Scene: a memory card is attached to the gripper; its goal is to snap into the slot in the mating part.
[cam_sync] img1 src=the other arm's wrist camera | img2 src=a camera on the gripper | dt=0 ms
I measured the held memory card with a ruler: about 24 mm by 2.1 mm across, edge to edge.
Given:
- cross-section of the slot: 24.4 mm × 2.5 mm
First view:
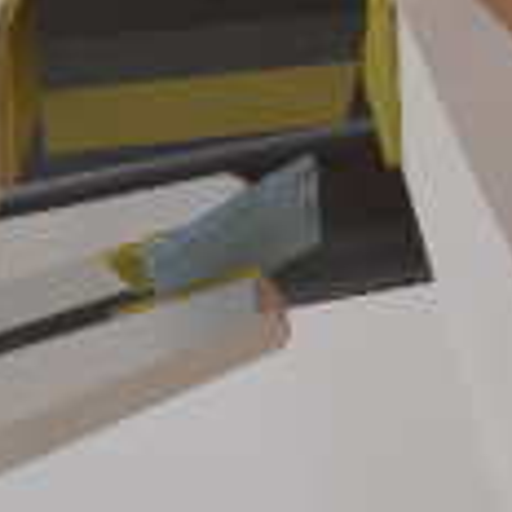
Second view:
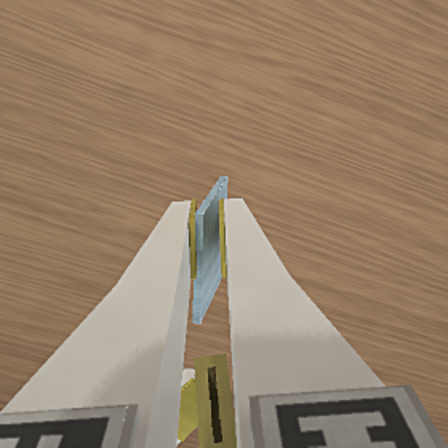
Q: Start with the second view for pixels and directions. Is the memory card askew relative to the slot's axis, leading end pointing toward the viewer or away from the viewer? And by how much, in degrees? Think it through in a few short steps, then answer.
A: If it were straight, the memory card would be seen about 47° from end-on
It's seen about 55° from end-on
Its back end leans 55 - 47 = 8° away from the viewer, so its leading end points toward the viewer
Answer: toward, 8 degrees

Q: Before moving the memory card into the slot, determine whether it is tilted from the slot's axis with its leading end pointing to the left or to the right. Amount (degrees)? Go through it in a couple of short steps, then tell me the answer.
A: Leading end at (209, 296)
30 mm back along its center line: (212, 199)
If it were straight, that would be at (204, 207)
The difference has a component of 8.7 px to the right
At about 3.72 px/mm, that's 8.7 / 3.72 = 2.3 mm
Its back end leans asin(2.3 / 30) = 4° that way, so its leading end points to the left
Answer: left, 4 degrees

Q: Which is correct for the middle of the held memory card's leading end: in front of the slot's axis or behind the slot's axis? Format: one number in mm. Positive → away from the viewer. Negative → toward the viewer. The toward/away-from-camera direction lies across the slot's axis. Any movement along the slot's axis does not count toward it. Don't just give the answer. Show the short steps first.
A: The second view: leading end at (209, 296), slot at (214, 401)
The first view: leading end at (230, 208), slot at (191, 92)
Let g be the gap along the axis, d the offset away from the second view's camera, and s the offset to the right in the second view
s ≈ 0.2 mm
In the second view it looks 25.5 mm out along the axis: 0.62 g + 0.78 d = 25.5
In the first view it looks 6.2 mm across the axis (right is positive): 0.97 d - 0.24 s = 6.2
Solving: g = 33.0 mm, d = 6.4 mm
Answer: 6.4

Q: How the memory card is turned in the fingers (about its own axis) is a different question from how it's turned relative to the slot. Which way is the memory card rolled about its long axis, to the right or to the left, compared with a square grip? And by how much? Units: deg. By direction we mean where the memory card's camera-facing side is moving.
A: left, 17 degrees

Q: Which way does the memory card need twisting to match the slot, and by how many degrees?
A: Counterclockwise, 21°

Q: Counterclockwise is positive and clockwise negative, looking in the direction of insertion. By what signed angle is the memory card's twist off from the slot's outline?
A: -21°
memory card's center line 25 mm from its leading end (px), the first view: (241, 265)
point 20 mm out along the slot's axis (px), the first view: (184, 172)
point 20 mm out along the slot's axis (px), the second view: (211, 350)
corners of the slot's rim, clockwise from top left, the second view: (207, 366), (214, 365), (222, 441), (213, 442)
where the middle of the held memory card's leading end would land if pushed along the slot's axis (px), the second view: (213, 382)
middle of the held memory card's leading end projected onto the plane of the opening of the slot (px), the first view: (248, 83)

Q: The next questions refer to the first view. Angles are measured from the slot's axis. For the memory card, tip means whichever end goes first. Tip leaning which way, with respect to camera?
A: Toward the camera.

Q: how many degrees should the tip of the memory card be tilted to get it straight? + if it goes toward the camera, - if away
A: -6°
